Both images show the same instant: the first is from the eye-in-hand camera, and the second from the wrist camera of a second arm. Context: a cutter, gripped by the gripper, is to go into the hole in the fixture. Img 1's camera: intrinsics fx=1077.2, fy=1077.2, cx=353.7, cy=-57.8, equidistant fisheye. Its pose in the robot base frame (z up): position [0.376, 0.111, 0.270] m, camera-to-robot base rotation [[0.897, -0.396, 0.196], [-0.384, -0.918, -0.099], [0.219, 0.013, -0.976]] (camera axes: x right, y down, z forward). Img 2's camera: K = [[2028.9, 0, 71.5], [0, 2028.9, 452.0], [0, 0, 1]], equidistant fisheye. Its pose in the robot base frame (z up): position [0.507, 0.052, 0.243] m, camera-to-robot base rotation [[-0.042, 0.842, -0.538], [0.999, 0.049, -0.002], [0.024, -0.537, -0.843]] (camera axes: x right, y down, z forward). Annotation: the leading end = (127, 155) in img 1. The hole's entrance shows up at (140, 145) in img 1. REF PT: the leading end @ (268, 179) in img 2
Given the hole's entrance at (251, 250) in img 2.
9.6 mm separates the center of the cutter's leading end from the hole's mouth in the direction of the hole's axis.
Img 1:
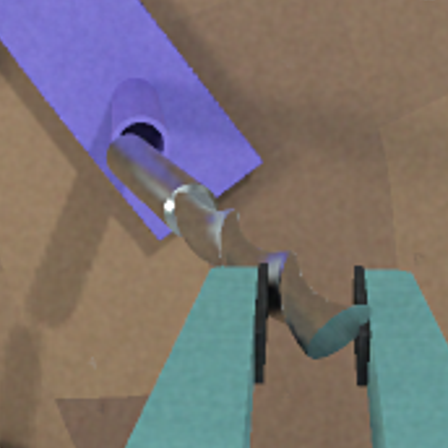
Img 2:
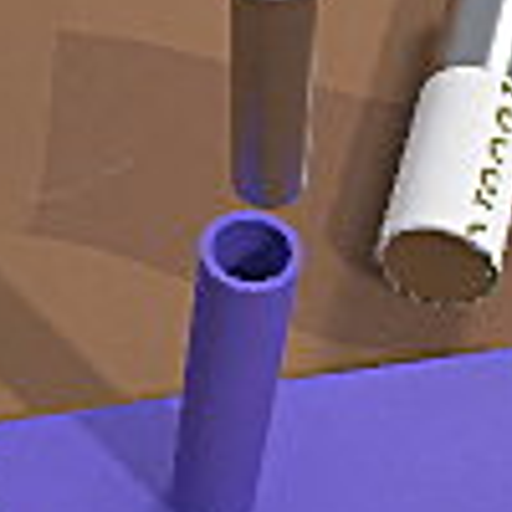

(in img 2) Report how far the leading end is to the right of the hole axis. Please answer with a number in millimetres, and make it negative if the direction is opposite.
+0.7

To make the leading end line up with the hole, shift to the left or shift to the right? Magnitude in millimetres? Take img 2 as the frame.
0.7 mm left

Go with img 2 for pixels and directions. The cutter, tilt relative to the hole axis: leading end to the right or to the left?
right

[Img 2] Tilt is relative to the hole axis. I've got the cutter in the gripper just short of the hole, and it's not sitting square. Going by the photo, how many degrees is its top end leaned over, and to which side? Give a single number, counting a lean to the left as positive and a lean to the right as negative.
3°

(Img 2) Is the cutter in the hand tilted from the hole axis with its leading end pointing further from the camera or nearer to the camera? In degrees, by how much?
12° further

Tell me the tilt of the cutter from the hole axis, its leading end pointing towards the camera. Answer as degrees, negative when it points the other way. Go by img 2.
-12

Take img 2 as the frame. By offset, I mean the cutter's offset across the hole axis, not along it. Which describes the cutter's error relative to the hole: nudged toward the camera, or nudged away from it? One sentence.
It's nudged away from the camera.
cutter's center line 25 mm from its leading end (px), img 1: (162, 186)
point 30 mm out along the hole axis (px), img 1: (145, 180)
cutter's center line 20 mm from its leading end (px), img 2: (271, 84)
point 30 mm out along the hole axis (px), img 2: (278, 68)
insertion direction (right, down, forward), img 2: [-0.02, 0.54, 0.84]
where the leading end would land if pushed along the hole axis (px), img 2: (260, 233)
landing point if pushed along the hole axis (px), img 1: (126, 145)
